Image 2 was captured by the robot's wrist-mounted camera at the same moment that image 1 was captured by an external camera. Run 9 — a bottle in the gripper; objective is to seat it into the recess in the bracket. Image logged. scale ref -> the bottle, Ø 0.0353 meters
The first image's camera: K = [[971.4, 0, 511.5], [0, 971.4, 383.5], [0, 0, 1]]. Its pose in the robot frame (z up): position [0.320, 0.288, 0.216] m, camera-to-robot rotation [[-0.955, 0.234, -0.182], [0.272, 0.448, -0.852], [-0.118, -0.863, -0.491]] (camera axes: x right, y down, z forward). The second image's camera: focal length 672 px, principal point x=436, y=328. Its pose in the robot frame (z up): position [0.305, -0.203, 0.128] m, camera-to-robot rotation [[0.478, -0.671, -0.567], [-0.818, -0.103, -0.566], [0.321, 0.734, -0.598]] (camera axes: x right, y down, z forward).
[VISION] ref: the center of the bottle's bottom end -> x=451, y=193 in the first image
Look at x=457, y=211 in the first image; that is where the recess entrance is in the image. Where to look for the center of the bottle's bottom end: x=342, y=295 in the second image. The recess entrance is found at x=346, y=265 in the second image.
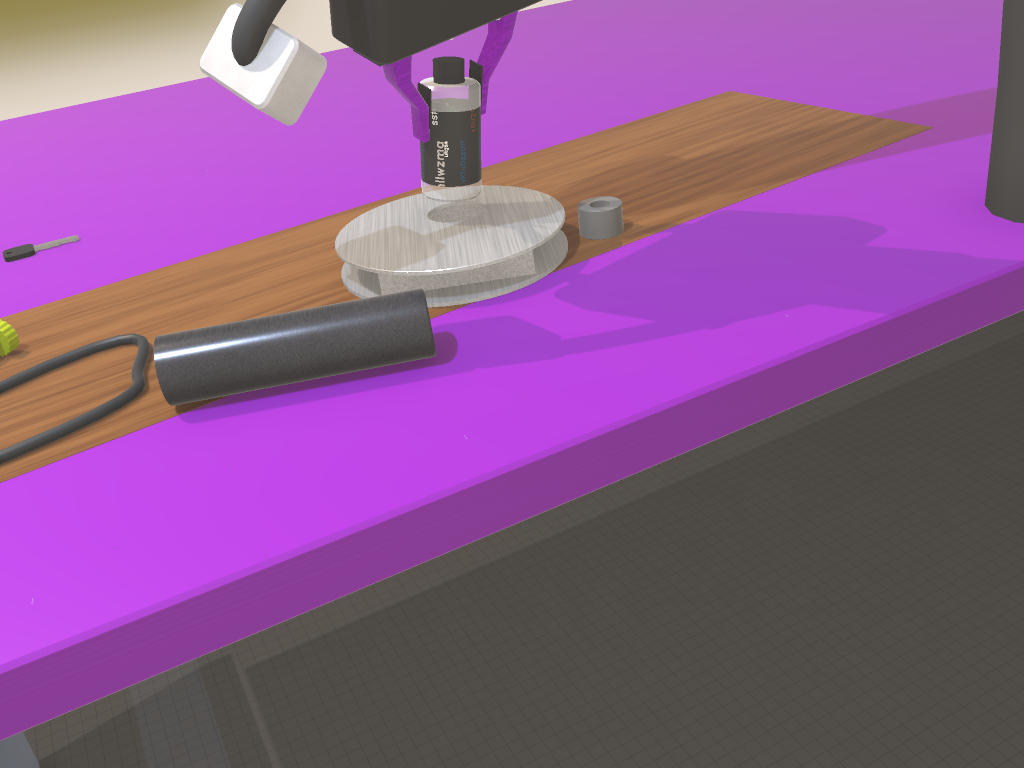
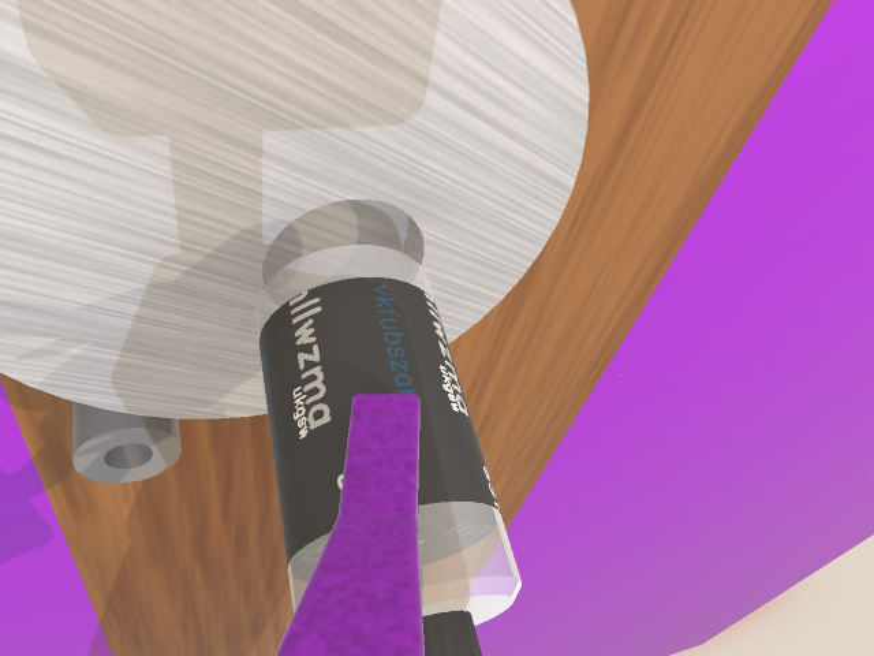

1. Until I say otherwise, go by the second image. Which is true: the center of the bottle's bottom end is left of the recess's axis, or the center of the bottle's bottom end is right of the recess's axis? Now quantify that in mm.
2.7 mm left
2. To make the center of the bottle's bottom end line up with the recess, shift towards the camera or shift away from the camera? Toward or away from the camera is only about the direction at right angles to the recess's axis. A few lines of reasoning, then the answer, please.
The second image: leading end at x=342, y=295, recess at x=346, y=265
The first image: leading end at x=451, y=193, recess at x=457, y=211
Let g be the gap along the axis, d the offset away from the second image's camera, and s the offset to the right in the second image
s ≈ -2.7 mm
In the second image it looks 5.6 mm out along the axis: 0.71 g + 0.7 d + 0.01 s = 5.6
In the first image it looks 10.5 mm out along the axis: 0.95 g + 0.24 d + 0.22 s = 10.5
Solving: g = 13.0 mm, d = -5.1 mm
So: Away
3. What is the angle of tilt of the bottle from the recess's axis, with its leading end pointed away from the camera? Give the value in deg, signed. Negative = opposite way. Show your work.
Leading end at x=342, y=295
20 mm back along its center line: x=361, y=379
If it were straight, that would be at x=368, y=371
The difference has a component of 5.5 px away from the camera
At about 3.07 px/mm, that's 5.5 / 3.07 = 1.8 mm
Its back end leans asin(1.8 / 20) = 5° that way, so its leading end points towards the camera
So: -5
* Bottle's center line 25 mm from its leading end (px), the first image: x=450, y=152
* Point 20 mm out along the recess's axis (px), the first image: x=452, y=179
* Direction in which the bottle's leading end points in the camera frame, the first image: [-0.01, 0.88, 0.48]
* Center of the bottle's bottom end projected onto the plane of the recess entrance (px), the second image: x=328, y=253
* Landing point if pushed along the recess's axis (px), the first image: x=455, y=214
